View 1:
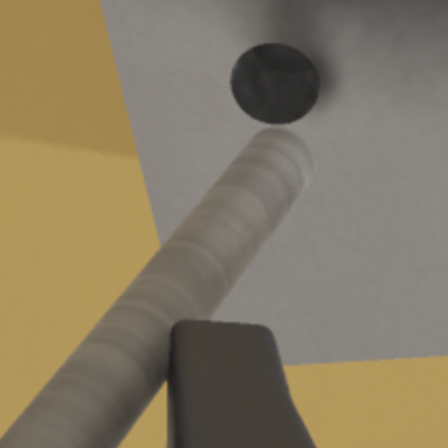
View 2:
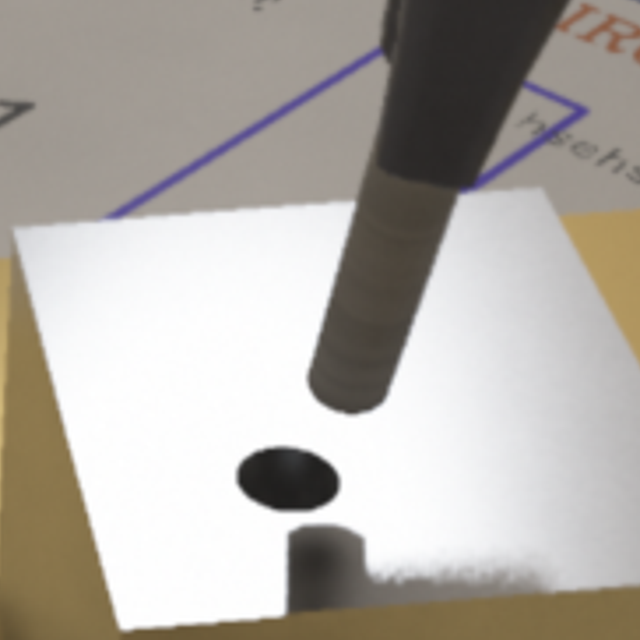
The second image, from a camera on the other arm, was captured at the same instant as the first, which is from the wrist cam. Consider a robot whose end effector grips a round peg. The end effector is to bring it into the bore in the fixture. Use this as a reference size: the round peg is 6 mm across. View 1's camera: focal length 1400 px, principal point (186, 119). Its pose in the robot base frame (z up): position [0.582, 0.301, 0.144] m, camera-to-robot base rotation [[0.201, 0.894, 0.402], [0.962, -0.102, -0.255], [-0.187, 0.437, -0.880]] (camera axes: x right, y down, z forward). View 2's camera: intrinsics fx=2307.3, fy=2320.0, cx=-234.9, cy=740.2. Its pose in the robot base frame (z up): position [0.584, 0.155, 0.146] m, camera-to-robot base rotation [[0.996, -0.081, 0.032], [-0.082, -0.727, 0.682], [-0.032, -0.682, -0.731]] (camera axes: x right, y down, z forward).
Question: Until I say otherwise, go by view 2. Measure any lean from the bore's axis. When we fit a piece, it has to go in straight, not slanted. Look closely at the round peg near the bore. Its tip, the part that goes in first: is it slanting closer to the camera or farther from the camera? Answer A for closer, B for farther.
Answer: B
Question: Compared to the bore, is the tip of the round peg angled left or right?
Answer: Left.
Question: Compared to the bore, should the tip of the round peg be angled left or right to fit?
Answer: Right.
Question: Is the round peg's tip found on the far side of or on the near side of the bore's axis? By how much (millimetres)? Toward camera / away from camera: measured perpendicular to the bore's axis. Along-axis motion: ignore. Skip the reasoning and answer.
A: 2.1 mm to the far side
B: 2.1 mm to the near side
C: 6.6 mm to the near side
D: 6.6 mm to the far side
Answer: A
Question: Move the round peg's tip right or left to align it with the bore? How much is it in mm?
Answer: Left, 2.9 mm
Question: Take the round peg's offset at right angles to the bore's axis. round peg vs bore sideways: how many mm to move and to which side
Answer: 2.9 mm, left
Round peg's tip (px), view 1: (281, 159)
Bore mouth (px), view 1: (274, 84)
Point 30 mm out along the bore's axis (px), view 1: (215, 271)
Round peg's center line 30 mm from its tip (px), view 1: (113, 375)
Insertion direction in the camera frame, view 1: [0.19, -0.44, 0.88]
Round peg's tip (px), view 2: (347, 382)
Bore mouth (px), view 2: (288, 479)
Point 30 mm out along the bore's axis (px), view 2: (352, 107)
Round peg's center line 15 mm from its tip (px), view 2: (394, 235)
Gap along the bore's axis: 7.6 mm
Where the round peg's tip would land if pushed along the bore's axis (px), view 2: (331, 466)
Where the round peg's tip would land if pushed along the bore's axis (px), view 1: (292, 118)
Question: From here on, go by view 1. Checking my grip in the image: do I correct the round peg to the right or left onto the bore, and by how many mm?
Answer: Left, 2.3 mm
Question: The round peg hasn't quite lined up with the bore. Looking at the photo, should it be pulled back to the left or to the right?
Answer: It should be pulled back to the left.
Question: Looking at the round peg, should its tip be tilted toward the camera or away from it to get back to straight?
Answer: away
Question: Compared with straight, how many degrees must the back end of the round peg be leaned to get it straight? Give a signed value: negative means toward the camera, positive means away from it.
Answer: -5°
